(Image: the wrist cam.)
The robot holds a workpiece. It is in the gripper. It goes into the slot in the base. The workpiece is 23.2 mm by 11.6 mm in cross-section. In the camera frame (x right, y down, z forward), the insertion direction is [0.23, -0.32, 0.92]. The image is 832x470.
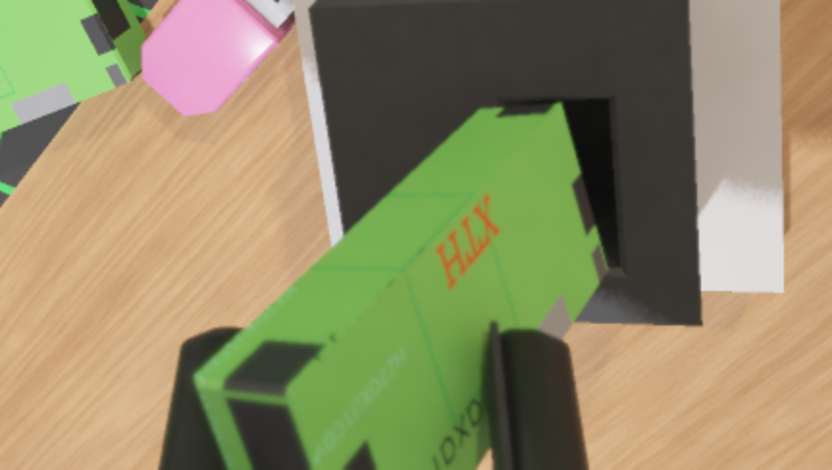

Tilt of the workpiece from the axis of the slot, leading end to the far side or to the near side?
near side

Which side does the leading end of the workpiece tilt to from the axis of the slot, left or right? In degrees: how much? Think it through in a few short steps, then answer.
Leading end at (545, 187)
50 mm back along its center line: (327, 446)
If it were straight, that would be at (486, 464)
The difference has a component of 164.6 px left
At about 11.32 px/mm, that's 164.6 / 11.32 = 14.5 mm
Its rear end leans asin(14.5 / 50) = 17° that way, so its leading end points right
=> 17° right

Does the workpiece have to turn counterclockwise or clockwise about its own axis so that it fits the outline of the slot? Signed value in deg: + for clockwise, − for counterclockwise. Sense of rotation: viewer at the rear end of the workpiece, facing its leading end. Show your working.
Across its leading end, its midline runs from (522, 108) to (567, 262)
Matched to the slot, that would run from (537, 109) to (552, 260)
So it's rolled about 11° counterclockwise
=> 11

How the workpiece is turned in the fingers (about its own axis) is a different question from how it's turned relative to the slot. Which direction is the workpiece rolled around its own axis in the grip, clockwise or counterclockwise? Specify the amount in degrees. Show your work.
Across its leading end, its midline runs from (522, 108) to (567, 262)
Square in the fingers, that would run from (551, 112) to (539, 257)
So it's rolled about 21° counterclockwise
=> 21° counterclockwise

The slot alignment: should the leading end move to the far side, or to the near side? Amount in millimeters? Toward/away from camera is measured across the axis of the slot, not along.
3.6 mm to the far side

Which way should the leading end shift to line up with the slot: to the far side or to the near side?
far side

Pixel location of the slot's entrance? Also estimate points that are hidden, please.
(562, 188)

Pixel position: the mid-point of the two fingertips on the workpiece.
(375, 346)

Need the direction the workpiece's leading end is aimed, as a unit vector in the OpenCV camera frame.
[0.51, -0.34, 0.79]

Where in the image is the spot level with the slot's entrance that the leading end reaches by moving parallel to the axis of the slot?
(550, 161)

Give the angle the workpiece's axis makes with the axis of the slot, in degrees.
18
